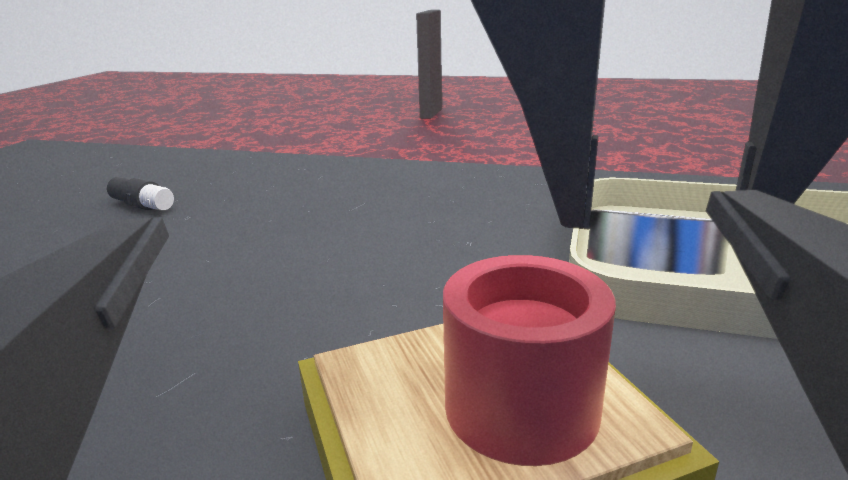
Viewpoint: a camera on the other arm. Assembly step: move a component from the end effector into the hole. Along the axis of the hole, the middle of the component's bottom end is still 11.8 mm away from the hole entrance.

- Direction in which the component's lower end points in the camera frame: [-0.08, 0.99, 0.09]
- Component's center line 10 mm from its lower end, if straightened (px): (658, 225)
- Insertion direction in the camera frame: [0.03, 0.91, 0.42]
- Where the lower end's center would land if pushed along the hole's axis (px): (646, 306)
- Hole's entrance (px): (527, 292)
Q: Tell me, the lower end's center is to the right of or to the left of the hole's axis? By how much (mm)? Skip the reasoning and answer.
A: Right, 29.1 mm
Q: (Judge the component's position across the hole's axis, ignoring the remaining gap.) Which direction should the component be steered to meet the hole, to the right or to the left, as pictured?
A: It should be steered to the left.
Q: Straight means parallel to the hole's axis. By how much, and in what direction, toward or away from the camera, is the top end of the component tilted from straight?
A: 21° away from the camera
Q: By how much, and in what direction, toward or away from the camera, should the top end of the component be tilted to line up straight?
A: 21° toward the camera
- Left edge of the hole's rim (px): (468, 285)
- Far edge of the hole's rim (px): (534, 265)
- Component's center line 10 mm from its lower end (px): (657, 221)
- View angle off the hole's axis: 60 deg
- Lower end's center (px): (652, 263)
